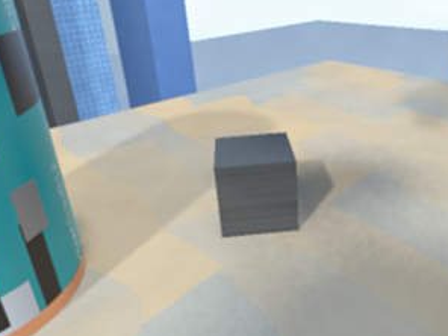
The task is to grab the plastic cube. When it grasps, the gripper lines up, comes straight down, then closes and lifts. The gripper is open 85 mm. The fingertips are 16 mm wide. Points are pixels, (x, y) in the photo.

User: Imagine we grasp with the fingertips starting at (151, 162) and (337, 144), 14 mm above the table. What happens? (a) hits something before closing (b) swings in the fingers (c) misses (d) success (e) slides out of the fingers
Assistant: c
